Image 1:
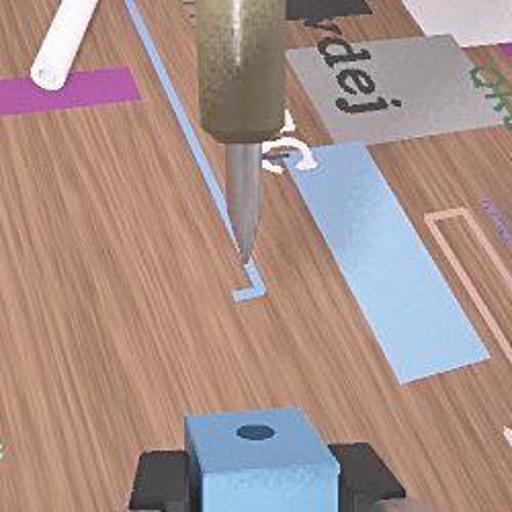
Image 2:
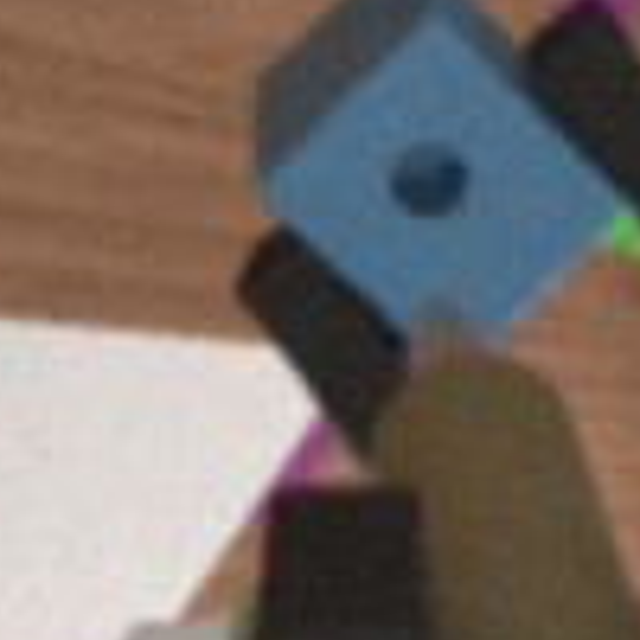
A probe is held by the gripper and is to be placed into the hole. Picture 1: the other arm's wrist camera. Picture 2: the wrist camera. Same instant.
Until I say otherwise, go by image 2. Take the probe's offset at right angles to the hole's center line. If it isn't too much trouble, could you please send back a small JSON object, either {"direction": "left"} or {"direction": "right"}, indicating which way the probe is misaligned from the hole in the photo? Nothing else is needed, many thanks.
{"direction": "left"}
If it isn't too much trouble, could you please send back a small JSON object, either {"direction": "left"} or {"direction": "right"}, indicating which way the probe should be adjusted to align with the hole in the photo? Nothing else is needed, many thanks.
{"direction": "right"}
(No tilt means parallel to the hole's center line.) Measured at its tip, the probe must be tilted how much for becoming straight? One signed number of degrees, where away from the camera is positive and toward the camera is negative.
+7°
